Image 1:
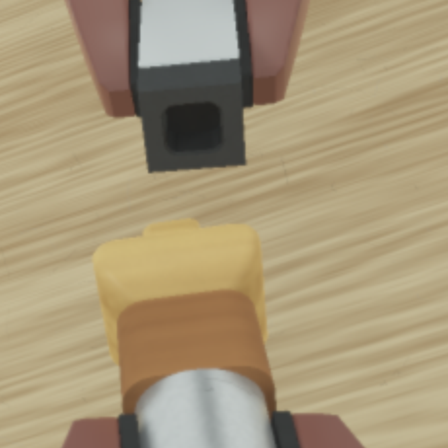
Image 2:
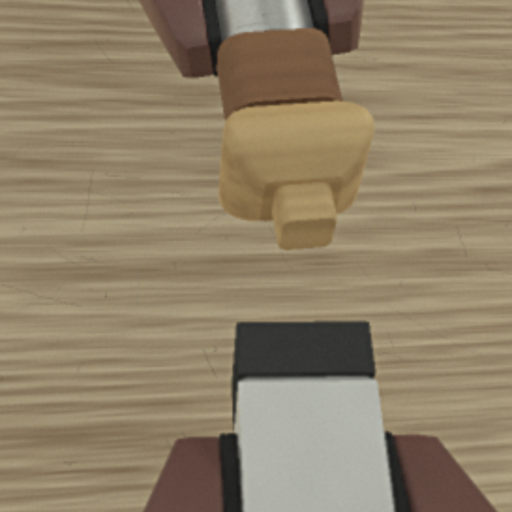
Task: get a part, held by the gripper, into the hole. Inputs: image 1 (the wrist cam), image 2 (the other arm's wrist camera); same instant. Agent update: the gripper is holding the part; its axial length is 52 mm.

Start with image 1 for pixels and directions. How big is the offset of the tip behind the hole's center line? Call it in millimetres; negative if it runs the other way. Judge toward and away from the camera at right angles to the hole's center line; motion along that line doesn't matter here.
+5.1

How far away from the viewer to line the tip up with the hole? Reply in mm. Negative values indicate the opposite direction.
-5.1

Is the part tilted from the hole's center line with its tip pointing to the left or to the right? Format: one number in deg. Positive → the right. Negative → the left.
-5

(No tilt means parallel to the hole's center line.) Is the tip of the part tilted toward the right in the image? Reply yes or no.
no

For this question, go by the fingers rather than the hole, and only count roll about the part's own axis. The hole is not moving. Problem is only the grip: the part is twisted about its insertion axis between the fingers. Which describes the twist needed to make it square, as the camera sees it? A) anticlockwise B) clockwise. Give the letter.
B

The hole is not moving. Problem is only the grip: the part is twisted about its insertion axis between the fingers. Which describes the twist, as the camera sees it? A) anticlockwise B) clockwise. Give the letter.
A

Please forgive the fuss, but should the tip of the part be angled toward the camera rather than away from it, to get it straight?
Yes
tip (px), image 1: (173, 242)
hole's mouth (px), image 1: (192, 129)
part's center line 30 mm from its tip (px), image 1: (198, 401)
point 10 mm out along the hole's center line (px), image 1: (194, 167)
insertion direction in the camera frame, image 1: [0.09, -0.61, 0.79]
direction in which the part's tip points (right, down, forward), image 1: [0.00, -0.57, 0.82]
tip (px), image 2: (307, 234)
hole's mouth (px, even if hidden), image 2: (296, 351)
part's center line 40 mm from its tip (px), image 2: (263, 15)
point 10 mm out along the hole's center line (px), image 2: (290, 278)
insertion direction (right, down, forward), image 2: [0.01, 0.83, -0.56]
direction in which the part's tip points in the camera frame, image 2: [0.10, 0.84, -0.53]
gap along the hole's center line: 20.0 mm
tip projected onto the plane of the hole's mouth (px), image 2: (320, 370)
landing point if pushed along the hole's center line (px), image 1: (173, 159)

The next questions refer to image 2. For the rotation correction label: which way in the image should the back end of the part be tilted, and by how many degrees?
Right, 5°
